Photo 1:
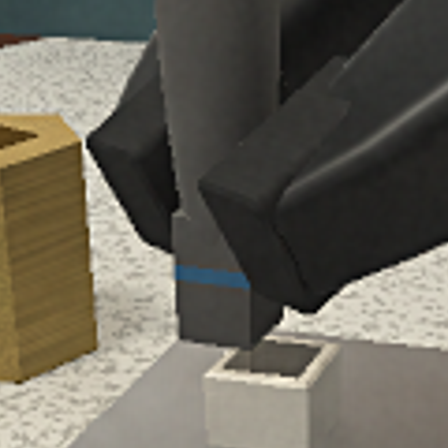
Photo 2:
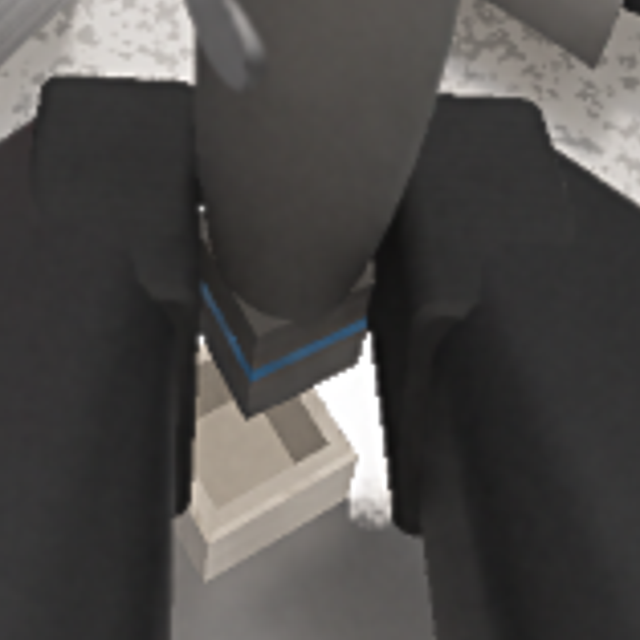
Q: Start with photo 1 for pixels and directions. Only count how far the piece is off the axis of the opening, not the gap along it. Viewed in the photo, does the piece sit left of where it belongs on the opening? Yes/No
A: Yes

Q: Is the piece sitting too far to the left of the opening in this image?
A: Yes

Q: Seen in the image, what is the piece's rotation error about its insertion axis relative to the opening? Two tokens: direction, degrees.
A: clockwise 3

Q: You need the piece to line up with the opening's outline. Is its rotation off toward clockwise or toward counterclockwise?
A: It's off toward clockwise.

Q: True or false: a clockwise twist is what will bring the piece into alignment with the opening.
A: False

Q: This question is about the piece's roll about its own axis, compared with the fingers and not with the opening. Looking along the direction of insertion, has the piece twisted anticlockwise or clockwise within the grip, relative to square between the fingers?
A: anticlockwise

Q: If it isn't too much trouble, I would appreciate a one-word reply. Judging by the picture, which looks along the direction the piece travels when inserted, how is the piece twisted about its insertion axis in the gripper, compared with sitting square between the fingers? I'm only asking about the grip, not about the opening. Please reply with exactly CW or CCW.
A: CCW

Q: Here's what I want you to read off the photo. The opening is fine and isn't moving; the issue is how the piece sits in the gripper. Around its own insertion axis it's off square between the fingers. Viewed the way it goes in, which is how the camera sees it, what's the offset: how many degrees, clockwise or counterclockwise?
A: 29 degrees counterclockwise

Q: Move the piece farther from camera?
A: Yes

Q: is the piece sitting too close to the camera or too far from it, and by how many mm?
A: too close to the camera, 1 mm

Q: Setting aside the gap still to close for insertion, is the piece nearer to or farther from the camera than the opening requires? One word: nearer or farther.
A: nearer
